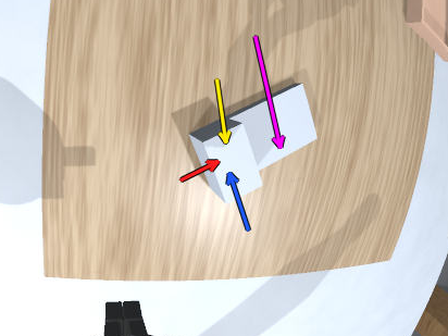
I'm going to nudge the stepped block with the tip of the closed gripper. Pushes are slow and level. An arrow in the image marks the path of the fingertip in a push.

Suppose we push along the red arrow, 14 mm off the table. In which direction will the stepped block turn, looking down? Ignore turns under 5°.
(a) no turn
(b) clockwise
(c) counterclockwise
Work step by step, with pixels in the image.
The push goes from [181, 179] to [217, 162].
In the image, it goes mostly right.
The center of mass is at [247, 145].
The push's line passes through the center of mass.
Pushing right, through the center of mass, slides it with almost no turn.
Answer: a
